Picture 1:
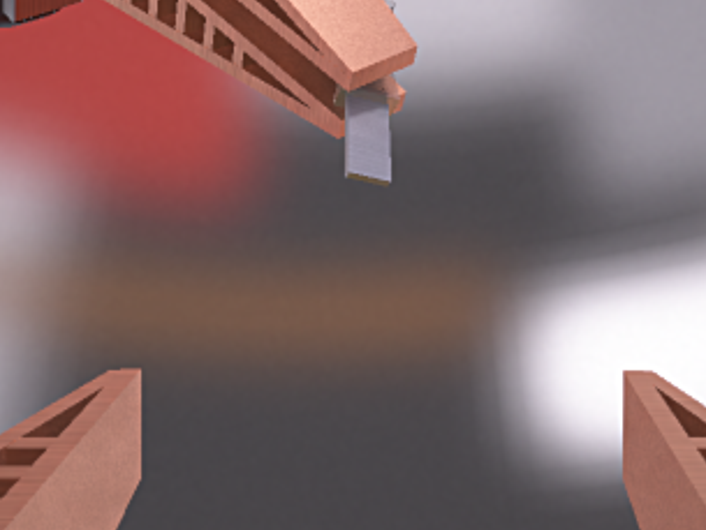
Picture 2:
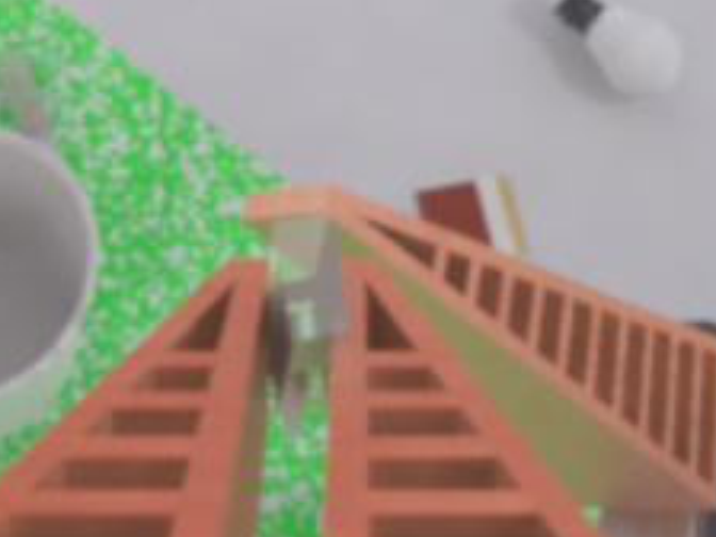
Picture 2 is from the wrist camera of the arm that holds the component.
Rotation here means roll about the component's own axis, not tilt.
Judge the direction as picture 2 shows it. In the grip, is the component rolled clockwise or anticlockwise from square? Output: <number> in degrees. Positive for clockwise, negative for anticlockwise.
-11
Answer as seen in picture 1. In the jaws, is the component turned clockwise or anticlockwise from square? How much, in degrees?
11 degrees clockwise
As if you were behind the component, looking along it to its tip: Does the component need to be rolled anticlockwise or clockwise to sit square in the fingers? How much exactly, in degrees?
11 degrees clockwise
